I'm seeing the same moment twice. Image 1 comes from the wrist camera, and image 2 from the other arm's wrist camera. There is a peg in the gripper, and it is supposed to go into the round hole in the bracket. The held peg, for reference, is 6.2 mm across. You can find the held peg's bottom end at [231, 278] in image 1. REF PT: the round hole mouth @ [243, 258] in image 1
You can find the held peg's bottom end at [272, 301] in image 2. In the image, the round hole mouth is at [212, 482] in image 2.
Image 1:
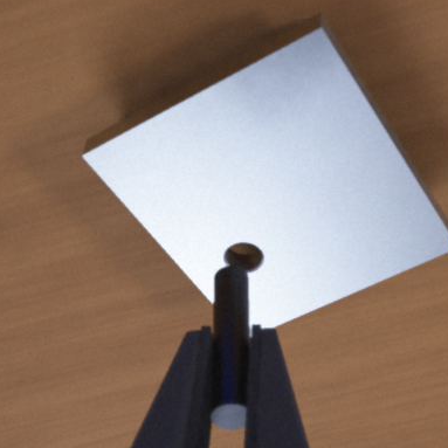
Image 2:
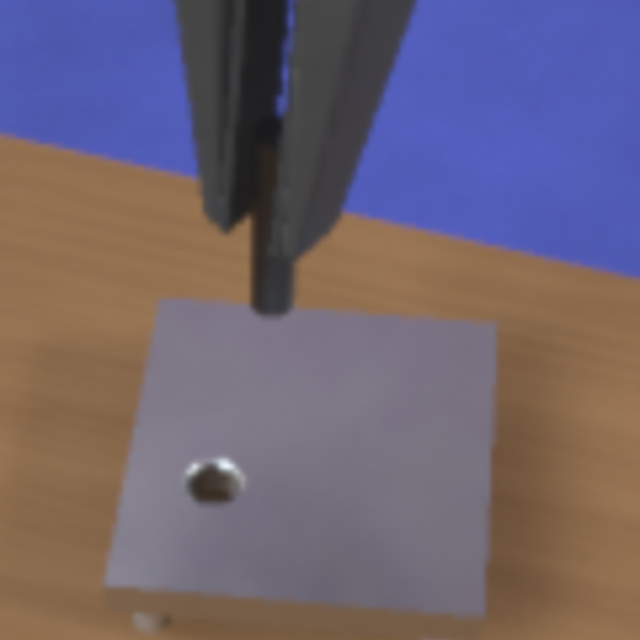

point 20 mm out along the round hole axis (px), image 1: [240, 327]
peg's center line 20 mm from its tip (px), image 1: [231, 364]
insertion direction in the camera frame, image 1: [-0.01, -0.64, 0.77]
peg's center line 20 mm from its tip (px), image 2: [275, 193]
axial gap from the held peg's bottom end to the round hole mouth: 23 mm
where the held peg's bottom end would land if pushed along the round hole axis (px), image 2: [270, 417]
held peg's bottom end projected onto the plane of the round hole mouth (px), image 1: [236, 199]
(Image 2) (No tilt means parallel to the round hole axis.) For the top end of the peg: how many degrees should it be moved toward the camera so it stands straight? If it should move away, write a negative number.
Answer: -3°
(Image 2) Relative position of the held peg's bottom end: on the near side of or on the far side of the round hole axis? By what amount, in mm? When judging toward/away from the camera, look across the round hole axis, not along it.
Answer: far side, 13 mm
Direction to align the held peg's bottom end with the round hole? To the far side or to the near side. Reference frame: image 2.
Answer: near side
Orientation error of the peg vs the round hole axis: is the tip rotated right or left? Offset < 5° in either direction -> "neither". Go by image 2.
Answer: neither
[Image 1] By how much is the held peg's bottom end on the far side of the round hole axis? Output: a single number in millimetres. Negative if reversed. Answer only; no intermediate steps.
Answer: -15
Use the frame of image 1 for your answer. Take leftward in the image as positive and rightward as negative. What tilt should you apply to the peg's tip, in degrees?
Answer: -2°
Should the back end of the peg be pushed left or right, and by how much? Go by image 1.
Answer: Left, 2°
